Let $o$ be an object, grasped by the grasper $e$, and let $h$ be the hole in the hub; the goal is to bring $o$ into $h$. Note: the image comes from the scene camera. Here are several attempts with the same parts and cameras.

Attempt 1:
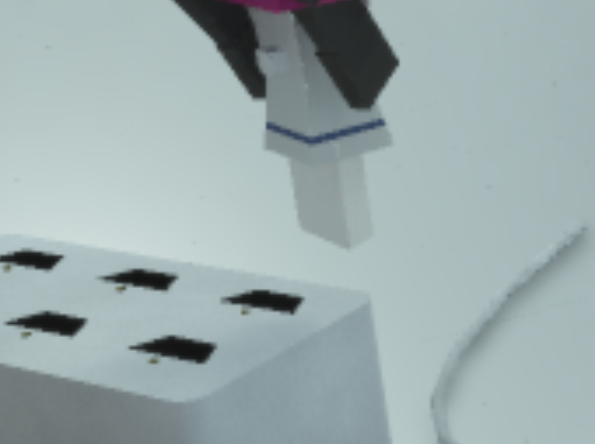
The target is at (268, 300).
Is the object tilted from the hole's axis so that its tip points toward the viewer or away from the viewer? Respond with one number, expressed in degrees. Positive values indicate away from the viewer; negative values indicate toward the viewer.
0

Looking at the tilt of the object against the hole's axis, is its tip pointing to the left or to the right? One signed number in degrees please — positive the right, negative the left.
0

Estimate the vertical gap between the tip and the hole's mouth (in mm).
17

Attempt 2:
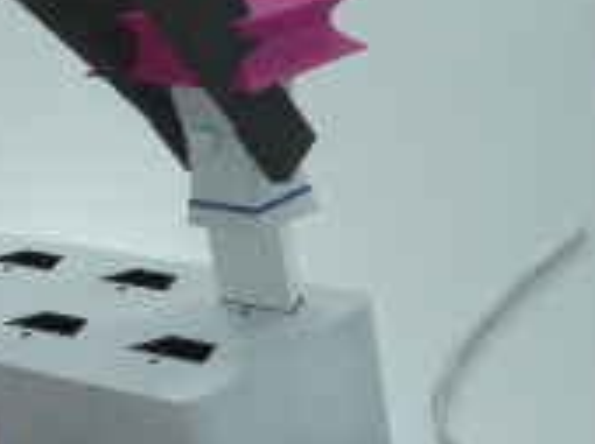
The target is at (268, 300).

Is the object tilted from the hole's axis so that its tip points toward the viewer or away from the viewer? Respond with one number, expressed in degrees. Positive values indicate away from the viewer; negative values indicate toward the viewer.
0

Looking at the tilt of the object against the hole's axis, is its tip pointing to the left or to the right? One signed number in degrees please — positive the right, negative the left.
0

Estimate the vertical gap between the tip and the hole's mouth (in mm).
0

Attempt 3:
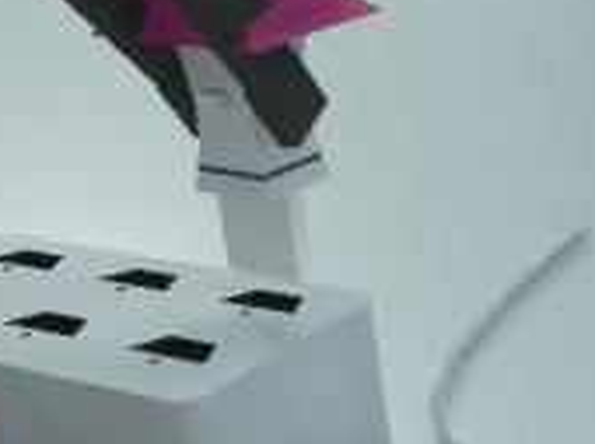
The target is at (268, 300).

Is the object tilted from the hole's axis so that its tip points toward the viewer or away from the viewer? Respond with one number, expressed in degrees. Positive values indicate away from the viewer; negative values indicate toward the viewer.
0

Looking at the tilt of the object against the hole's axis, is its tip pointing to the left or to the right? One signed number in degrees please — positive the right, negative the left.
0

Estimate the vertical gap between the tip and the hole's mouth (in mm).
9

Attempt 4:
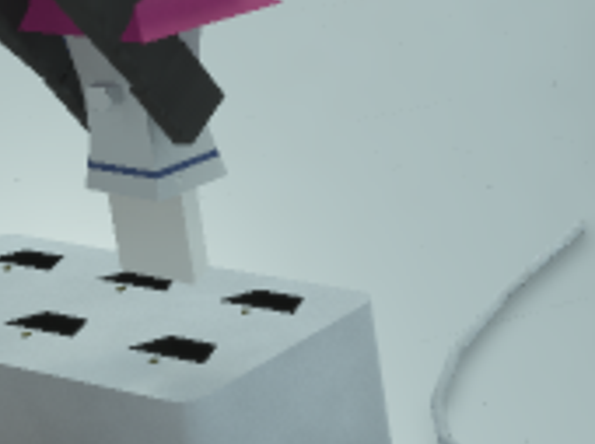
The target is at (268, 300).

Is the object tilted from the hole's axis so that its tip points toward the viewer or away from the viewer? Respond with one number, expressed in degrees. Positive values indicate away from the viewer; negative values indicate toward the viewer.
0

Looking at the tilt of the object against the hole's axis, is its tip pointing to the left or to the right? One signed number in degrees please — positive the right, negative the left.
-1

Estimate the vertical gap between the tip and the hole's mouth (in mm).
15

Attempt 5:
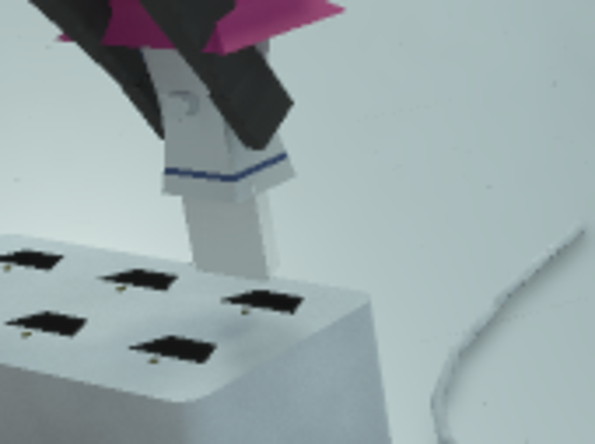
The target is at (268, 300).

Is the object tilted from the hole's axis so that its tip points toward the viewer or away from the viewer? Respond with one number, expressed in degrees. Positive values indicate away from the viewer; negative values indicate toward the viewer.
0

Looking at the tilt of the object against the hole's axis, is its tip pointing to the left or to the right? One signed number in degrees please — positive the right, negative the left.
0

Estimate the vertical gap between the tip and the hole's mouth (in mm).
9

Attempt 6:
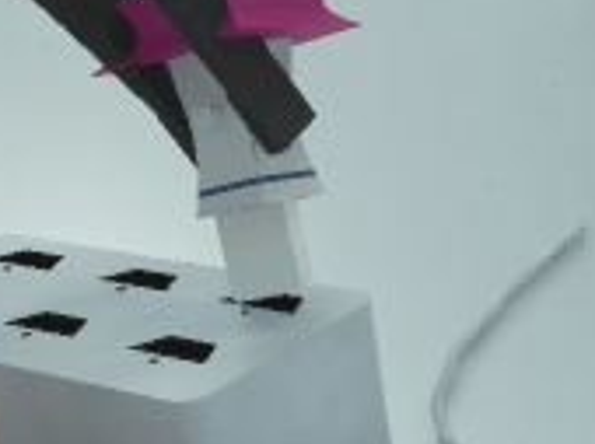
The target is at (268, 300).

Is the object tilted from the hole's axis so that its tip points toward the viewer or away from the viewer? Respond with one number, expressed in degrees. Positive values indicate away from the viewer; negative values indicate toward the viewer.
-20

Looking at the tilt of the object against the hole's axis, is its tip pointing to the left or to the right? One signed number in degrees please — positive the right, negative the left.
3

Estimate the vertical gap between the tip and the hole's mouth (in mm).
3

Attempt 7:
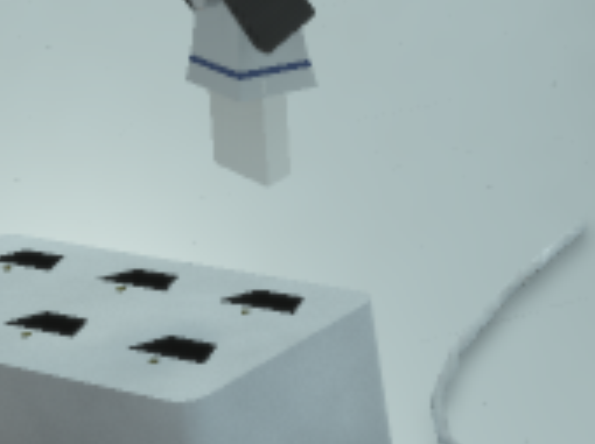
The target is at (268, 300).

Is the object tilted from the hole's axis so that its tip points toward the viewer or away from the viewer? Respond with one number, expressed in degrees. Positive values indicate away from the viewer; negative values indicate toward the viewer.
2

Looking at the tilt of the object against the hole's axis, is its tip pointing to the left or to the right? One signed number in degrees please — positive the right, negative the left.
-5

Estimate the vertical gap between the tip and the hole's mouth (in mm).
29
